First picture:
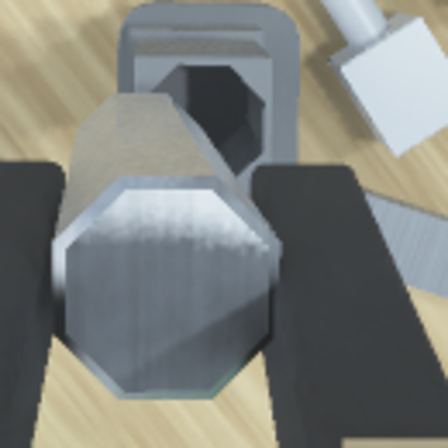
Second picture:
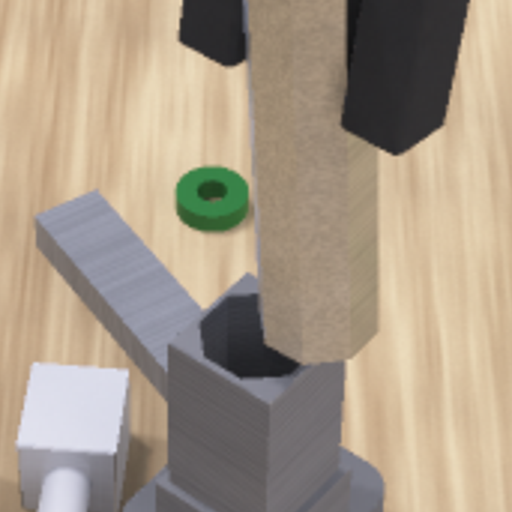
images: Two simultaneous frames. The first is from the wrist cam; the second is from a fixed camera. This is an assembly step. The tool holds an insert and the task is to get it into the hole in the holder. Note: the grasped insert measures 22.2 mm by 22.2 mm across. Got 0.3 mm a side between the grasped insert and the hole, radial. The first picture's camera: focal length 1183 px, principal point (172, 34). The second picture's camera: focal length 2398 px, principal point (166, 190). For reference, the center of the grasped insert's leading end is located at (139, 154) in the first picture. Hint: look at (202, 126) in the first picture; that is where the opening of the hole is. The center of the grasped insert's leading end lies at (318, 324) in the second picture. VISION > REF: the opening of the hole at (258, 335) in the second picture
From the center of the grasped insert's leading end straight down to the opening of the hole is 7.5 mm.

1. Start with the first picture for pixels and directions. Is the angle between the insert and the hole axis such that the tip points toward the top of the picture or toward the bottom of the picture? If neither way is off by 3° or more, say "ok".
ok
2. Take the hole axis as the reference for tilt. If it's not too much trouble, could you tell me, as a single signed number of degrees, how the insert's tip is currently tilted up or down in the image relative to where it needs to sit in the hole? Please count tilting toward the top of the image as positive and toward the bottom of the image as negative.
-2°
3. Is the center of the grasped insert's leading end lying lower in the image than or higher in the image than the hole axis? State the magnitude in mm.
lower, 3.9 mm
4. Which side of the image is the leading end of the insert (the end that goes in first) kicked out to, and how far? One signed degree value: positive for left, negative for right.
3°
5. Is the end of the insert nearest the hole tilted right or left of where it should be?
left
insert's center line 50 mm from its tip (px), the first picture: (149, 204)
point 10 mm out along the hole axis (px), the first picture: (204, 134)
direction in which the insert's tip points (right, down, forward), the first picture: [-0.06, -0.04, 1.00]
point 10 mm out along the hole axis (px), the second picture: (259, 300)
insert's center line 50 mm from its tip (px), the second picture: (313, 134)
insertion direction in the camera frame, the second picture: [0.00, 0.72, 0.69]
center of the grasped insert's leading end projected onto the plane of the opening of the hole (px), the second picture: (317, 350)
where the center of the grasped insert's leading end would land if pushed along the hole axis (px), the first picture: (139, 147)
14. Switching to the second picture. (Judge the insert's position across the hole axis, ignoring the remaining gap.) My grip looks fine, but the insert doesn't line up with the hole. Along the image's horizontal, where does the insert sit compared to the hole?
To the right of it.
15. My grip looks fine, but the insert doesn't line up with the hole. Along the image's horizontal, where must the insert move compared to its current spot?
To the left of it.
